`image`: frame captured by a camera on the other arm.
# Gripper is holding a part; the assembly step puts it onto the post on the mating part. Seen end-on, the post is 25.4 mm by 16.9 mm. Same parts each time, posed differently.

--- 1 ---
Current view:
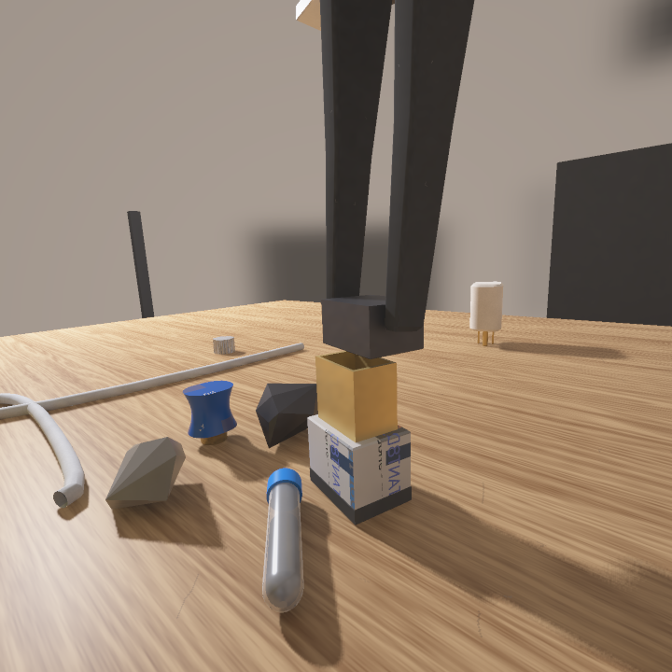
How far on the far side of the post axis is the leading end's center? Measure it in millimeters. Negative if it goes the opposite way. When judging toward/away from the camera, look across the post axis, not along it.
+4.3

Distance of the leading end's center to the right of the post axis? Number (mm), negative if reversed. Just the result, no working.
+5.9

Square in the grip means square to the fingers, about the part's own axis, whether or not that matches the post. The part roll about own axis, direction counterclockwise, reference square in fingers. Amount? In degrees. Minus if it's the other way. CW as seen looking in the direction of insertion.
0

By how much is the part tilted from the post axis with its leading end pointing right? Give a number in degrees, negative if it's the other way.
0
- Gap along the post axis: 3.4 mm

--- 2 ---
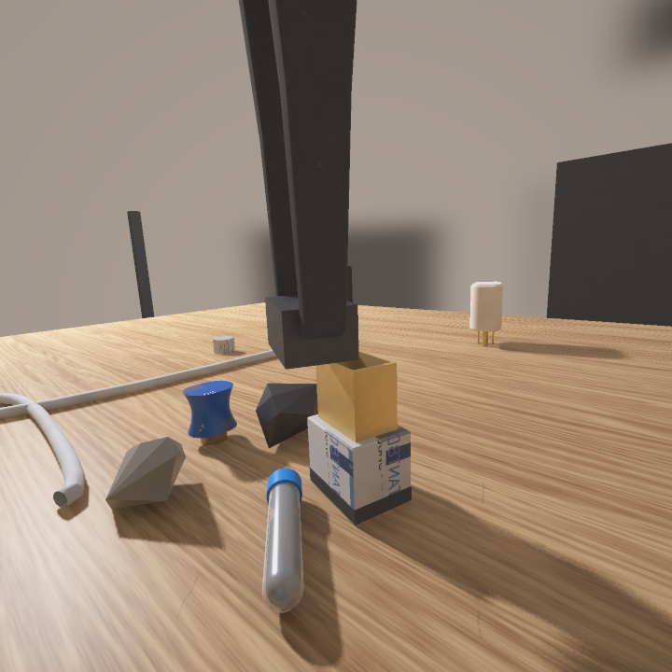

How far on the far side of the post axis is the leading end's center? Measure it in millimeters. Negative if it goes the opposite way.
-8.2

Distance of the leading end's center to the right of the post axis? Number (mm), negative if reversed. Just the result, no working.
-14.4

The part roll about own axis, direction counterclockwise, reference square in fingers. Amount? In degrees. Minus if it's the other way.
0

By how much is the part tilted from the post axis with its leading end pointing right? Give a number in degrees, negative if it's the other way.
0
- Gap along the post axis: 5.3 mm

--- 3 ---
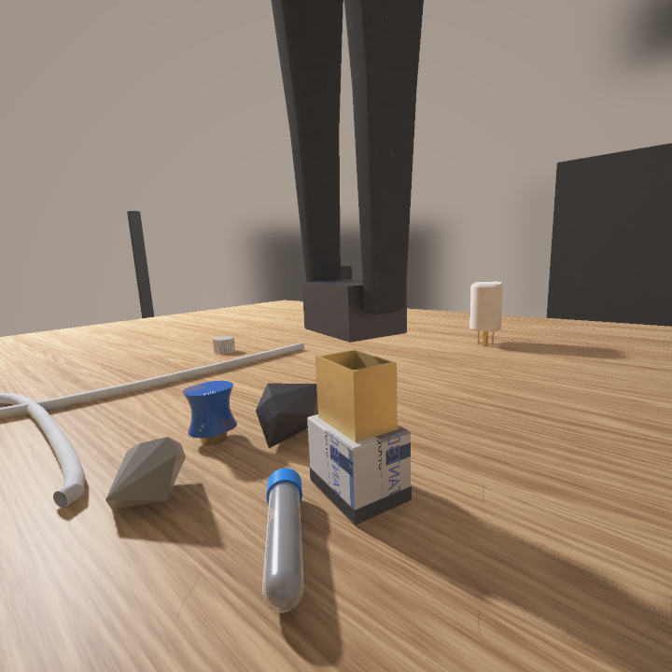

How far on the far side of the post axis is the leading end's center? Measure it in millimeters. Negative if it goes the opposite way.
0.0

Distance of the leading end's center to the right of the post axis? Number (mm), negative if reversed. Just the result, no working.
0.0

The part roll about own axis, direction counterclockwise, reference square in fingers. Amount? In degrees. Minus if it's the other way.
0

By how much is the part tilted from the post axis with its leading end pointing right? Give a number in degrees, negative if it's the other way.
0
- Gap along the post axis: 9.8 mm
